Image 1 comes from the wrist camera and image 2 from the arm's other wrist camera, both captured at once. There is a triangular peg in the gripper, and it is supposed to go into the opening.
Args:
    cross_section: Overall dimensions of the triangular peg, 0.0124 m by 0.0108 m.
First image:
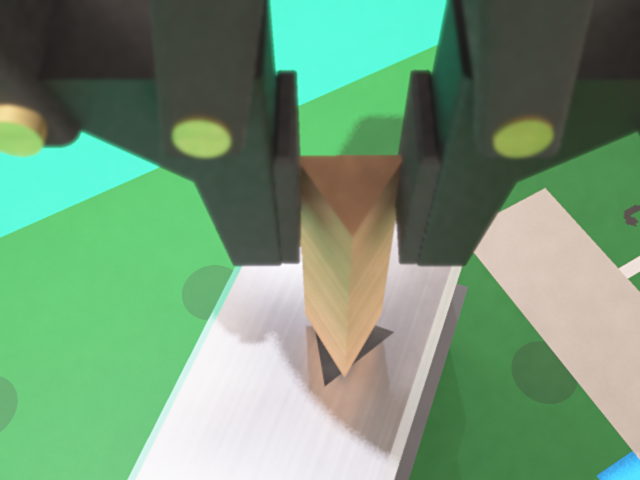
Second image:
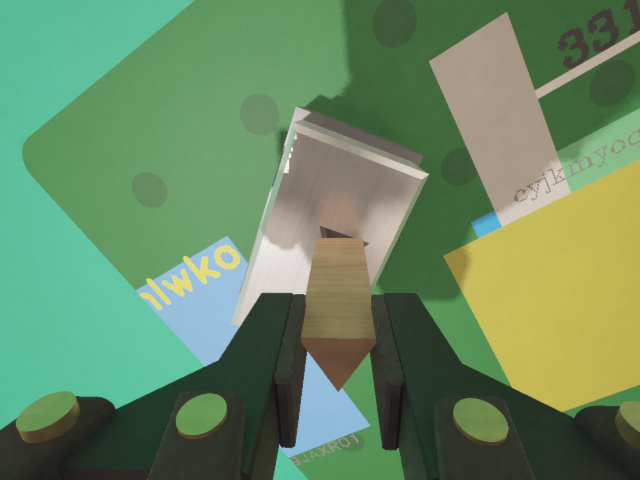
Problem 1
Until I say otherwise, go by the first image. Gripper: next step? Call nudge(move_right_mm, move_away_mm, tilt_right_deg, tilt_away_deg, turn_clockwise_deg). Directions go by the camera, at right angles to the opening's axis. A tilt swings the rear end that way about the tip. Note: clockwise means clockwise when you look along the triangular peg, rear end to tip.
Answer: nudge(0.0, -0.1, 1, 0, 21)
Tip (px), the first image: (343, 334)
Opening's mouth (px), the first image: (343, 339)
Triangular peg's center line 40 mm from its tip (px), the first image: (350, 192)
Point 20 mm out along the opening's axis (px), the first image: (347, 283)
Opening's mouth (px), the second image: (339, 247)
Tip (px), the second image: (339, 250)
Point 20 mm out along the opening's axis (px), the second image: (339, 283)
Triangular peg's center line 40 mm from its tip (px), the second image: (338, 348)
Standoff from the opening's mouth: 2 mm
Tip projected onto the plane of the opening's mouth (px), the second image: (339, 247)
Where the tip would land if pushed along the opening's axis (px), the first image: (343, 338)
